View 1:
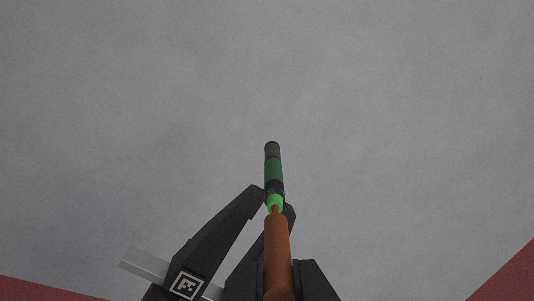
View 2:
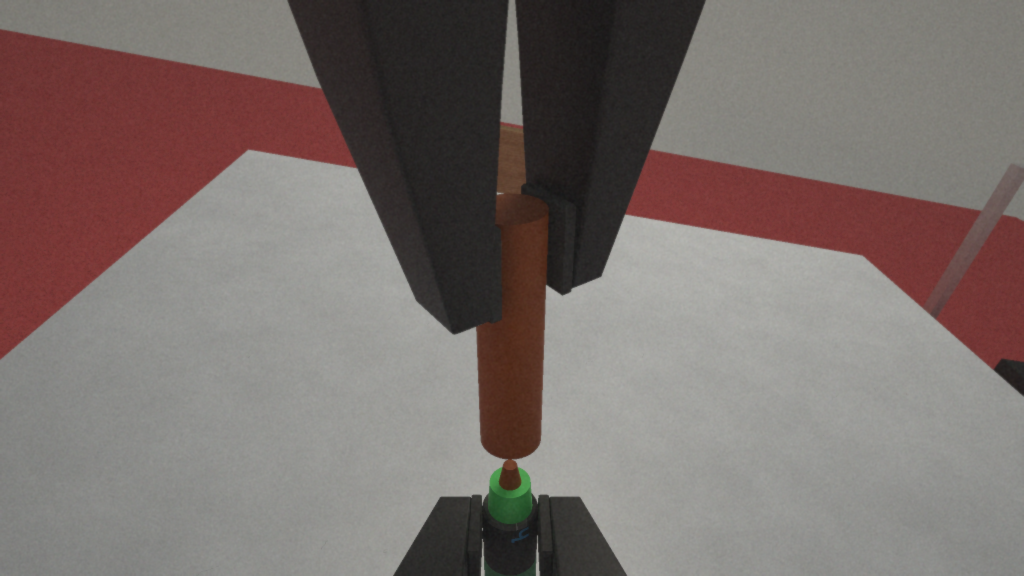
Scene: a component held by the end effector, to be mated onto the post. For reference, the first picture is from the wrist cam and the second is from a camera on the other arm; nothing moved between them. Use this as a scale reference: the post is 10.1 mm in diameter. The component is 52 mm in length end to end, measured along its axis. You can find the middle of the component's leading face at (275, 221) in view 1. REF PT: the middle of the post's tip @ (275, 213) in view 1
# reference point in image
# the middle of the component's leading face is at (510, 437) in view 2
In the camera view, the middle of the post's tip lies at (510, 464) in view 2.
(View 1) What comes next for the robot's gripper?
It's lined up and straight, so guide it straight on.
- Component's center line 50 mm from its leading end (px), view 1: (279, 295)
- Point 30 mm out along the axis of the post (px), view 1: (277, 248)
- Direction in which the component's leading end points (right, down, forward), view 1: [0.00, -0.38, 0.92]
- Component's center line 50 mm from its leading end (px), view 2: (510, 218)
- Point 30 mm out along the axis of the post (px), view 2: (510, 353)
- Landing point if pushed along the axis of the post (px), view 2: (510, 465)
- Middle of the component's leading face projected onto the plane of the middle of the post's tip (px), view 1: (275, 213)
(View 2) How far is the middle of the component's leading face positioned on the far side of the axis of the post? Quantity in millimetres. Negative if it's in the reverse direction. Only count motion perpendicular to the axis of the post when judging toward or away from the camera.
-0.2
